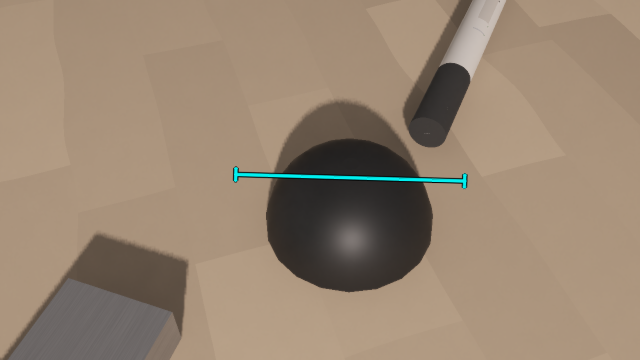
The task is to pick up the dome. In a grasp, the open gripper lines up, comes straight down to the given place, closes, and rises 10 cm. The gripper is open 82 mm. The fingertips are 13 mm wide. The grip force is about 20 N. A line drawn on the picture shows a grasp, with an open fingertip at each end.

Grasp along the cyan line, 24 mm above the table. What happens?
It slips out of the fingers as they lift.
